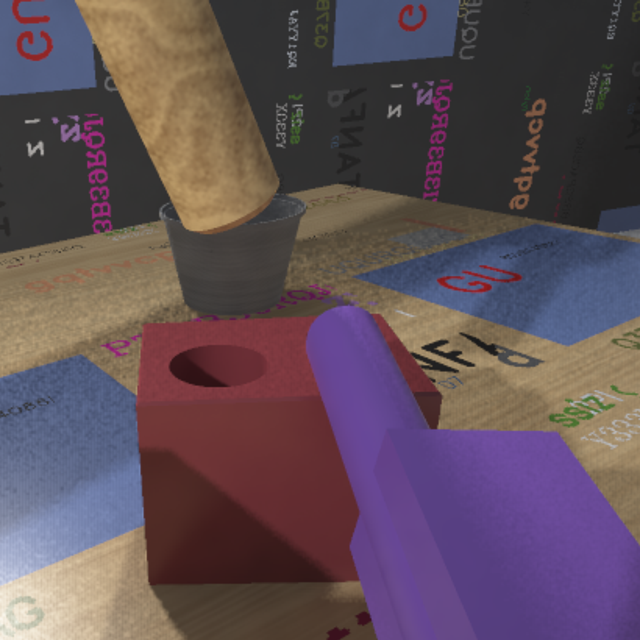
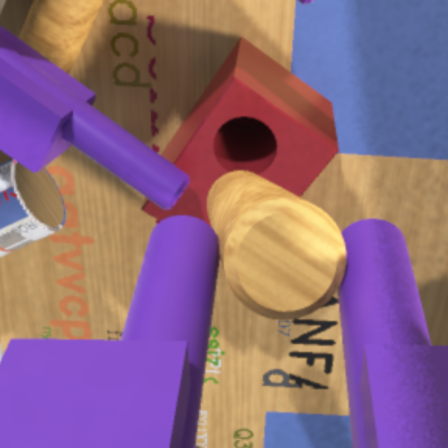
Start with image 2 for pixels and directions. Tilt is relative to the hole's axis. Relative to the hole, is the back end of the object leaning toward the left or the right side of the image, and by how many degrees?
Toward the right side, 5 degrees
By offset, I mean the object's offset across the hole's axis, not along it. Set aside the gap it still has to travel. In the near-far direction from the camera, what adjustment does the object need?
Move it nearer the camera.
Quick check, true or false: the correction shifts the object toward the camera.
True
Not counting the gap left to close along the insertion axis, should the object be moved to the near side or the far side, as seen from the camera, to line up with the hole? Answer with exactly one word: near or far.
near
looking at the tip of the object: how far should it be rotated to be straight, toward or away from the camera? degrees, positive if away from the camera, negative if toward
-23°
